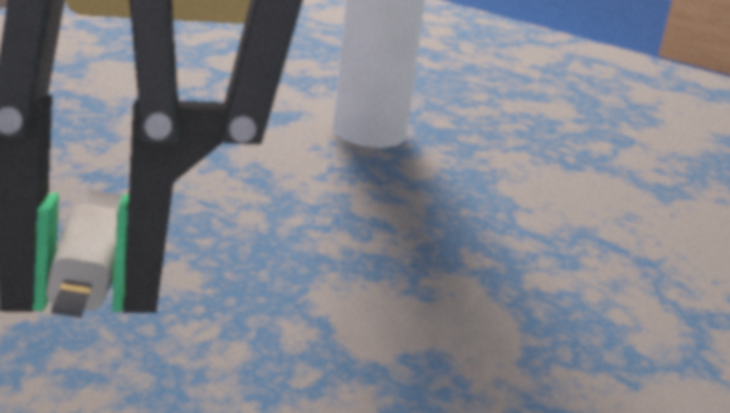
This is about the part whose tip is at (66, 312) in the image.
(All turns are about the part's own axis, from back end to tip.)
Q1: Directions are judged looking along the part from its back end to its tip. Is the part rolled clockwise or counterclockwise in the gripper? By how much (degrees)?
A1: counterclockwise, 9 degrees
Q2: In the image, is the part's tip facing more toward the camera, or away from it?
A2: toward
